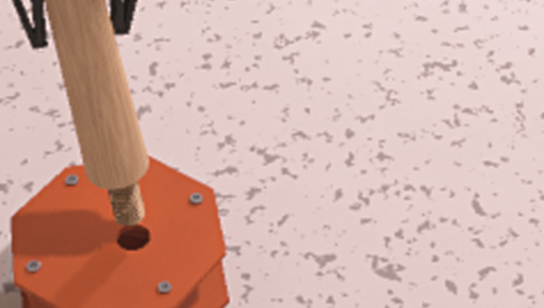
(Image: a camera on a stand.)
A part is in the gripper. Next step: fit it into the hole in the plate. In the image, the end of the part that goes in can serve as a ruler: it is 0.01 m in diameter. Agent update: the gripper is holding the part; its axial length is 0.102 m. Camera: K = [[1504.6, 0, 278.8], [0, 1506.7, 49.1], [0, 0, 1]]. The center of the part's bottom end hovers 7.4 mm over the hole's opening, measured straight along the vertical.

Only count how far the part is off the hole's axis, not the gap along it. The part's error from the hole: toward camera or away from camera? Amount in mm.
Away from camera, 2.9 mm.

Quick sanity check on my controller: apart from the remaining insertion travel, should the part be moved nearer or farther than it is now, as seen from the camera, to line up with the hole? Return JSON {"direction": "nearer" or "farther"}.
{"direction": "nearer"}

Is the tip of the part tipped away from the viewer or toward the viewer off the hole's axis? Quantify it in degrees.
Away, 0.6°

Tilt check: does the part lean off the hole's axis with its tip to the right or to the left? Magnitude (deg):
Right, 5.2°

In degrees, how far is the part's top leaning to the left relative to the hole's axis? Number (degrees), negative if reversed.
5.2
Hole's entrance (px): (133, 237)
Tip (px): (130, 215)
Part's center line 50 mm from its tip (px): (101, 105)
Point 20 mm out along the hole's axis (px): (128, 194)
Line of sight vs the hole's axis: 42.2°
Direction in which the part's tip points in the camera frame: [0.10, 0.73, 0.67]
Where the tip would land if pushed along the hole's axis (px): (131, 230)
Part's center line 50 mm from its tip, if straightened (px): (116, 101)
